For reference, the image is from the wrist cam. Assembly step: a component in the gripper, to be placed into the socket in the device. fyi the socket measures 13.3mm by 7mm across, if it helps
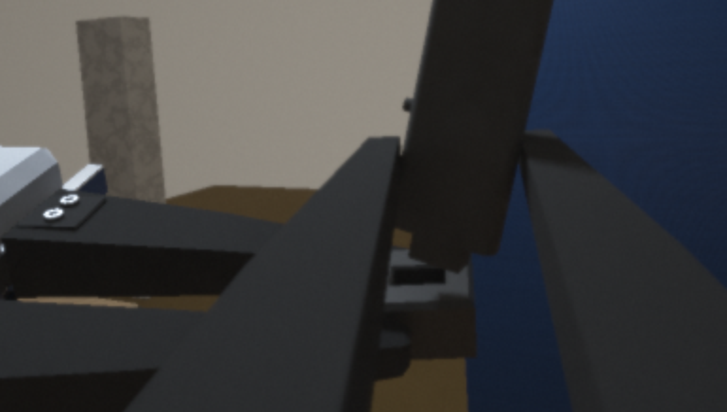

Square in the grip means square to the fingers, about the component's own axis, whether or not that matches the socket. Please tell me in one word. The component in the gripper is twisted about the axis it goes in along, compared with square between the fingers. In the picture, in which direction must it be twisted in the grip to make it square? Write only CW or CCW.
CCW

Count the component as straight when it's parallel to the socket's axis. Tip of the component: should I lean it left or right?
Right.

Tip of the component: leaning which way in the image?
Left

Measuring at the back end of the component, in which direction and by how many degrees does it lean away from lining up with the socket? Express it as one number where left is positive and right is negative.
-15°

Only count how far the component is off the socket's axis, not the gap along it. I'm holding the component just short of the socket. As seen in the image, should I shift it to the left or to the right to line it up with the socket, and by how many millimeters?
To the left, 4.8 mm

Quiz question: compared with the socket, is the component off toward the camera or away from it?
Toward it

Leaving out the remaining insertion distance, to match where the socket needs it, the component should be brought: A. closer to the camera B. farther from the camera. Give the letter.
B

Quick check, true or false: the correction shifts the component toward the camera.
False

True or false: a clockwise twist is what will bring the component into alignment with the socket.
False

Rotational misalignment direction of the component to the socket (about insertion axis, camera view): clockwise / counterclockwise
clockwise

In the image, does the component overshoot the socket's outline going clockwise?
Yes.

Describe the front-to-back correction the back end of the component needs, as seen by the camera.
Leaning toward the camera

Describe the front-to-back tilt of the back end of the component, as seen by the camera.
Leaning away from the camera

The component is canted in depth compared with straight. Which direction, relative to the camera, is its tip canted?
Toward the camera
